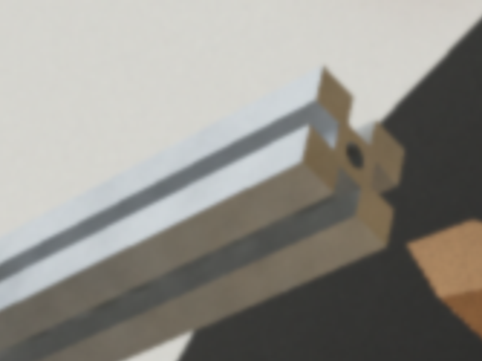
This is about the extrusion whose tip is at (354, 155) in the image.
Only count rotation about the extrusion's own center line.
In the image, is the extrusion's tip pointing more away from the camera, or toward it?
toward
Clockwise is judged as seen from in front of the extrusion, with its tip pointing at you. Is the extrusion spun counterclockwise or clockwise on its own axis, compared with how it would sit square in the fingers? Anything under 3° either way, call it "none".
counterclockwise
